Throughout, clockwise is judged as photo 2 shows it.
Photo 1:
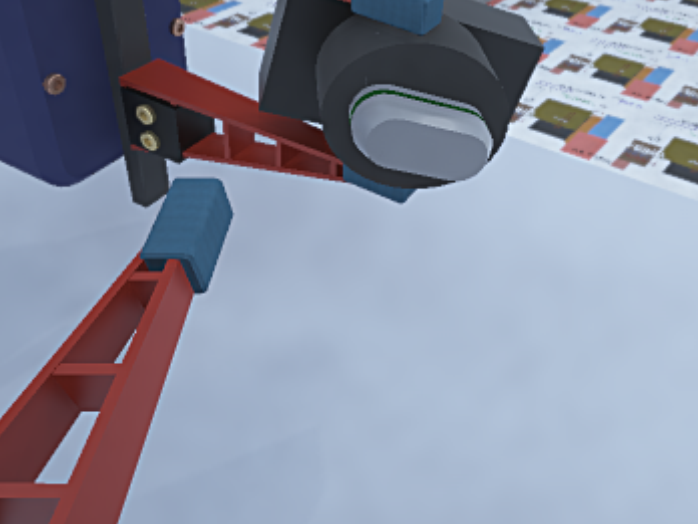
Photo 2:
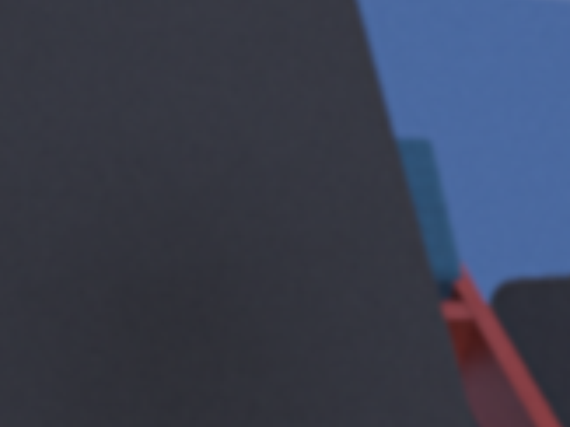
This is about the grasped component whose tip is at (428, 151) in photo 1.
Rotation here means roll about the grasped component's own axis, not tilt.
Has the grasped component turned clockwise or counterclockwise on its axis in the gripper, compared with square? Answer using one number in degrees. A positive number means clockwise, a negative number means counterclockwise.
-14
